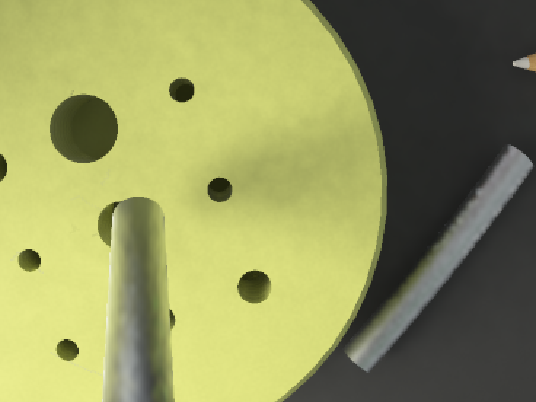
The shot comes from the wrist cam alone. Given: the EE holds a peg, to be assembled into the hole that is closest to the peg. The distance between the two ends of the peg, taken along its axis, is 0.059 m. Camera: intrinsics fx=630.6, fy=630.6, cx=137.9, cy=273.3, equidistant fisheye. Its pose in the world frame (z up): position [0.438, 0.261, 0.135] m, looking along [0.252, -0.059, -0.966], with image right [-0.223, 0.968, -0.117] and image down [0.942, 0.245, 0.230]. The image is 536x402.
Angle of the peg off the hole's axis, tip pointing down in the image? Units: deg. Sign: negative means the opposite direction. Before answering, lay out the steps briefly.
Tip at (138, 218)
30 mm back along its center line: (138, 357)
If it were straight, that would be at (107, 257)
The difference has a component of 106.6 px down in the image
At about 8.23 px/mm, that's 106.6 / 8.23 = 13.0 mm
Its back end leans asin(13.0 / 30) = 26° that way, so its tip points up in the image
Final answer: -26
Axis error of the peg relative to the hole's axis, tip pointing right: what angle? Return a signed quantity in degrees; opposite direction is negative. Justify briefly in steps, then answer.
Tip at (138, 218)
30 mm back along its center line: (138, 357)
If it were straight, that would be at (107, 257)
The difference has a component of 26.9 px right
At about 8.51 px/mm, that's 26.9 / 8.51 = 3.2 mm
Its back end leans asin(3.2 / 30) = 6° that way, so its tip points left
Final answer: -6
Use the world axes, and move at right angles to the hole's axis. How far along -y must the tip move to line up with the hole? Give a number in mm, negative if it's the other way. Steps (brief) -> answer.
Move right ≈ -4.0 mm, along [-0.22, 0.97, 0.00]
Move down in the image ≈ 2.7 mm, along [0.97, 0.22, 0.00]
y: -4.0 × 0.97 + 2.7 × 0.22 = -3.3 mm
Final answer: 3.3
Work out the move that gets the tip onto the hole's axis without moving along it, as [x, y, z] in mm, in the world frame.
[3.5, -3.3, 0.0]
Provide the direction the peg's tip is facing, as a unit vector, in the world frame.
[-0.40, -0.20, -0.90]
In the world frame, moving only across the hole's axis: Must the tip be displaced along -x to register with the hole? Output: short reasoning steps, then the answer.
Move right ≈ -4.0 mm, along [-0.22, 0.97, 0.00]
Move down in the image ≈ 2.7 mm, along [0.97, 0.22, 0.00]
x: -4.0 × -0.22 + 2.7 × 0.97 = 3.5 mm
Final answer: No
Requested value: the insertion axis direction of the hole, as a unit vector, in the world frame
[0.00, 0.00, -1.00]
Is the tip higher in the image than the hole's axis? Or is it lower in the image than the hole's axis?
Higher
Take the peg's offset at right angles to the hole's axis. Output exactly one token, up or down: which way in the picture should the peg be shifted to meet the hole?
down
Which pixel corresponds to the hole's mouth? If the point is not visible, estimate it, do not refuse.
(121, 225)
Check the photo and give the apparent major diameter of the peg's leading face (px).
52
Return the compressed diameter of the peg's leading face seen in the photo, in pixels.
43
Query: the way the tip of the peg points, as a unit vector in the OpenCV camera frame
[0.00, -0.63, 0.78]
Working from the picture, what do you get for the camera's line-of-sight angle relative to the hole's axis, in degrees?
12
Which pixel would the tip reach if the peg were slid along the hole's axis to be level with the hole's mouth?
(144, 210)
